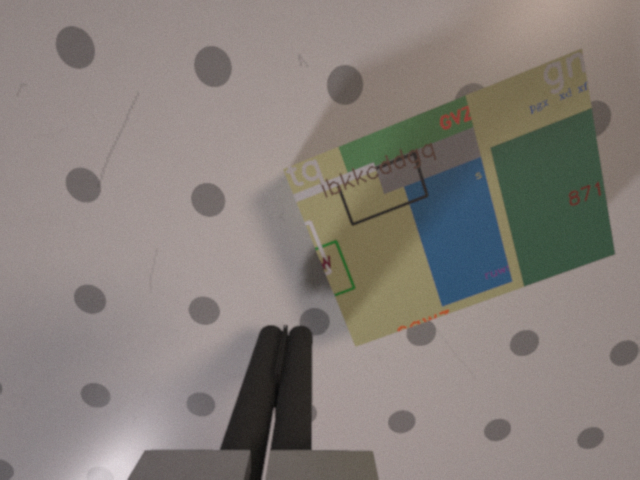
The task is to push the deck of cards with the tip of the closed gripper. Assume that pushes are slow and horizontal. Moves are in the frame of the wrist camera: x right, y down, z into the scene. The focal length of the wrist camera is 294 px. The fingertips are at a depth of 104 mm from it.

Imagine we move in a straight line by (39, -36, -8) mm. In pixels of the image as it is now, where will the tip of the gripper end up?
(403, 241)

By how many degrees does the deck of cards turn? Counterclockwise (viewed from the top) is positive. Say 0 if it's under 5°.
0
